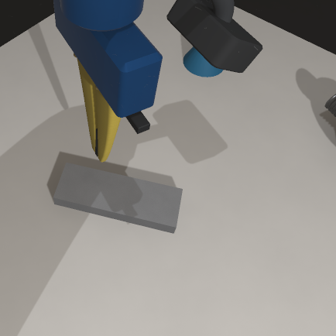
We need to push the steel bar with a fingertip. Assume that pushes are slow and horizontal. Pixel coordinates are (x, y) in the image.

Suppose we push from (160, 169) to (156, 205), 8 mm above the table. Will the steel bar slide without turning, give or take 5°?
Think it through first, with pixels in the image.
In the image, it goes mostly down.
The center of mass is at (117, 196).
The push's line passes right of the center of mass.
Pushing down, right of the center of mass, turns it clockwise.
Answer: No.
